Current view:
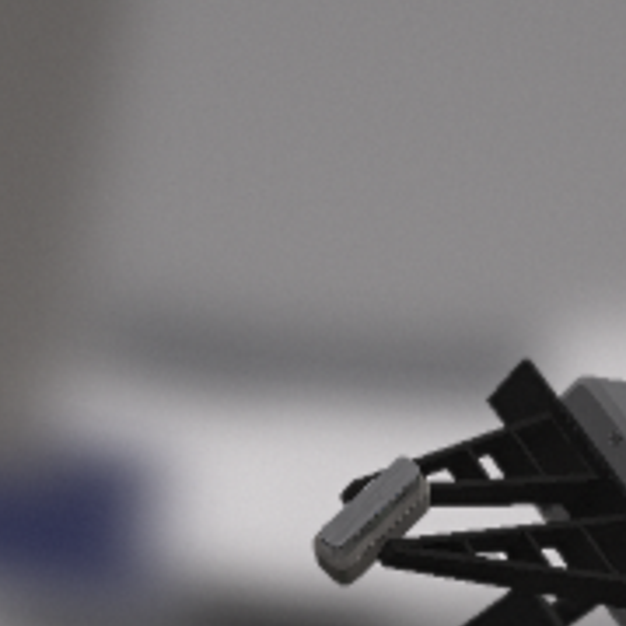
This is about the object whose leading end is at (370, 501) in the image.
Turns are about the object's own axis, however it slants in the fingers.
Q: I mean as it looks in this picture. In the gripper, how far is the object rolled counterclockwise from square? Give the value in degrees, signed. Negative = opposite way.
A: 16
